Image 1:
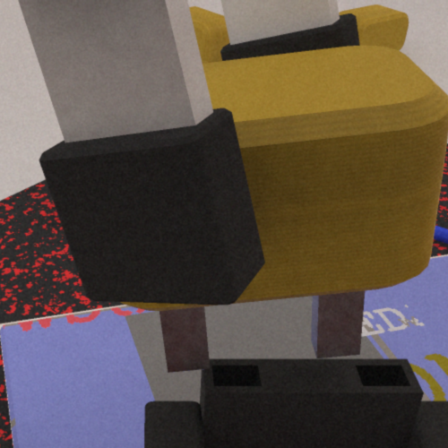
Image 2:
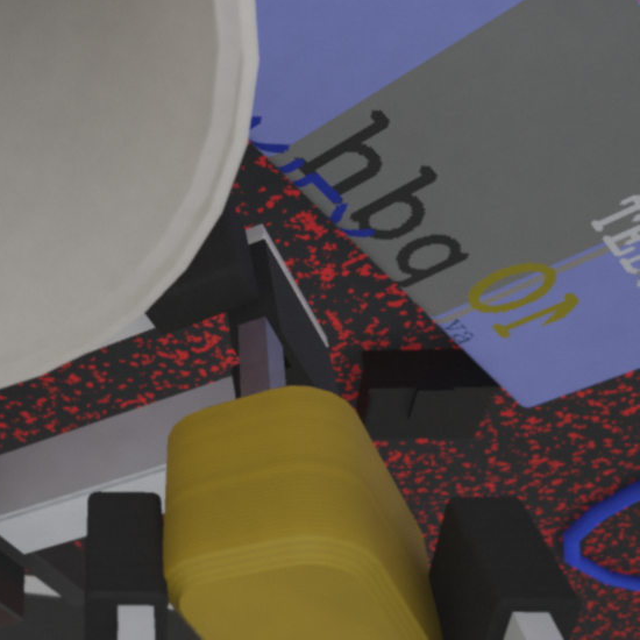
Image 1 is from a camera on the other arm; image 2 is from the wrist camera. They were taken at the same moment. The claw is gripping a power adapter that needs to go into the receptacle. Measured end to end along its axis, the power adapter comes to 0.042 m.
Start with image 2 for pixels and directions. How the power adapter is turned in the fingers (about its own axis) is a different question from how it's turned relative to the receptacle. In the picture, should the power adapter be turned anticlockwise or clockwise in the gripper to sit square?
clockwise
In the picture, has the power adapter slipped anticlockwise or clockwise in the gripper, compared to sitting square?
anticlockwise
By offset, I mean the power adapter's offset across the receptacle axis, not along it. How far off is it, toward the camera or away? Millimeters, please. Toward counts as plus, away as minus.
+7.4 mm
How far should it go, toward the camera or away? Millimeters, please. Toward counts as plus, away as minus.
-7.4 mm
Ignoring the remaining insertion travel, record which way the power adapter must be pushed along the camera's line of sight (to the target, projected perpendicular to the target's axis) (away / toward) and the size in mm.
Away, 7.4 mm
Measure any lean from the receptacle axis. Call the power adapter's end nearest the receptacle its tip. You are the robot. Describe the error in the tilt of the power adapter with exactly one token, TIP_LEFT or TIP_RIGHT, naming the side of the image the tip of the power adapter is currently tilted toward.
TIP_RIGHT
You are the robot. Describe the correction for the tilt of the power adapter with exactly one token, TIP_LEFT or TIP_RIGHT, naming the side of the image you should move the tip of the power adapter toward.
TIP_LEFT
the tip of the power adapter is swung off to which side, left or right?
right
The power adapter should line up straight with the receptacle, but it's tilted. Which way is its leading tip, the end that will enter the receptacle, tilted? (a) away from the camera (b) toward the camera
a
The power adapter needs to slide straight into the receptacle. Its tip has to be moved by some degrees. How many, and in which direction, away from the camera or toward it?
6.0 degrees, toward the camera.
